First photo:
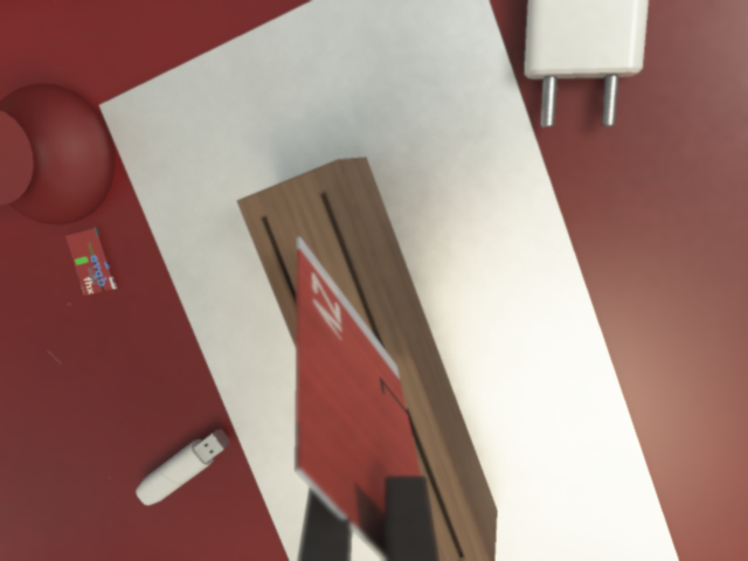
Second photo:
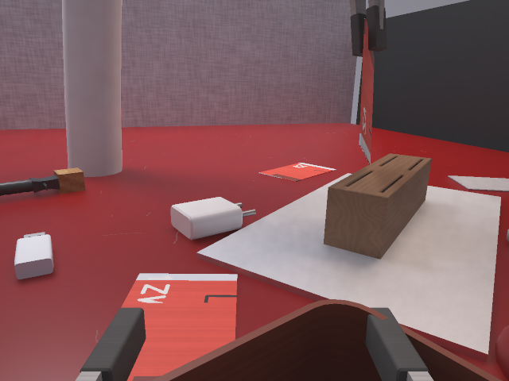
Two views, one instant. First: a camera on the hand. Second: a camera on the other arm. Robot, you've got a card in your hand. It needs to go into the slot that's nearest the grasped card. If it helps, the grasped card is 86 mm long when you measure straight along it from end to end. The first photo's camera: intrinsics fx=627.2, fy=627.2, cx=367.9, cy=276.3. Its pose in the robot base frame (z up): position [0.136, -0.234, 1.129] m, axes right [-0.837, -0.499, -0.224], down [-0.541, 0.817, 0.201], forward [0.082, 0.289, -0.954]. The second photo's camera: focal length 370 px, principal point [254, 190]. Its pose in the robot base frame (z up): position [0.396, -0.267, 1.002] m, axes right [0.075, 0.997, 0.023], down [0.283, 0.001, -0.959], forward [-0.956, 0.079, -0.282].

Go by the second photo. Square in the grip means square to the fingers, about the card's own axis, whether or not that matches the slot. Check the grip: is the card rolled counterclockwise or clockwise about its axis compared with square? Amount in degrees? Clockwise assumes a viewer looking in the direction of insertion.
counterclockwise, 31°
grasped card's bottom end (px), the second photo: [365, 155]
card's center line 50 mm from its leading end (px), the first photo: [365, 421]
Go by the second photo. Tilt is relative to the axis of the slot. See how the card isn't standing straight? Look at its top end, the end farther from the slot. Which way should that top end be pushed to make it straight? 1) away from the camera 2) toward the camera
2
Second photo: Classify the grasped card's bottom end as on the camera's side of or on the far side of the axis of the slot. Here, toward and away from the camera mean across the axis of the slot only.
far side
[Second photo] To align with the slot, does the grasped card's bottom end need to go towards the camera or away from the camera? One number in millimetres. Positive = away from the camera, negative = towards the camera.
-6.4
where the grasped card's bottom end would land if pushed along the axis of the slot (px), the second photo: [363, 175]
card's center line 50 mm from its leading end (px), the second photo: [368, 87]
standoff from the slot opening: 14.4 mm
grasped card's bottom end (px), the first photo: [350, 305]
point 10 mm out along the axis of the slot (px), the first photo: [344, 282]
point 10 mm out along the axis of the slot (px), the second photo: [362, 163]
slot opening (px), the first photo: [353, 275]
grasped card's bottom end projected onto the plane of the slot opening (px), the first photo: [361, 294]
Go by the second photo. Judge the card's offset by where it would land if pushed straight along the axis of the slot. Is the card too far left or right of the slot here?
right
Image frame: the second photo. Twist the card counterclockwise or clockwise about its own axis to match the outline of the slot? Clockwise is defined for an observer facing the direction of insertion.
clockwise
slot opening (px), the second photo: [360, 177]
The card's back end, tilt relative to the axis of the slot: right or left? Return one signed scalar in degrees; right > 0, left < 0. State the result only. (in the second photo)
-4
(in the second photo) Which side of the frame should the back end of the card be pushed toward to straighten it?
Right
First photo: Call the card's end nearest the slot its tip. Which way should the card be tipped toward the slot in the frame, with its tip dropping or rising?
dropping
